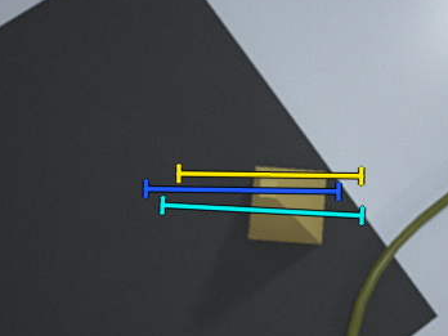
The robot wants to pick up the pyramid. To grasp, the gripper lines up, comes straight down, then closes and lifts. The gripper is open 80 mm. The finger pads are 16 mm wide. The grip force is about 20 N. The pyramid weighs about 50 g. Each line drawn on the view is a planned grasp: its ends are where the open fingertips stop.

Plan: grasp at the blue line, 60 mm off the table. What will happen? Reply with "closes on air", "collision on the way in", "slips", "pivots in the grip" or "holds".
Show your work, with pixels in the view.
Open fingertips: [145, 188] and [338, 191]
Way in: clear.
The fingers overlap it by 24 mm from their tips.
Width at the pads: 16 mm
Once gripped, the pads press on it about 10° from head-on.
Weight: about 50 g
Center of mass: [283, 201], 1 mm horizontally from the middle of where it's gripped
The pads can hold that.
Answer: holds
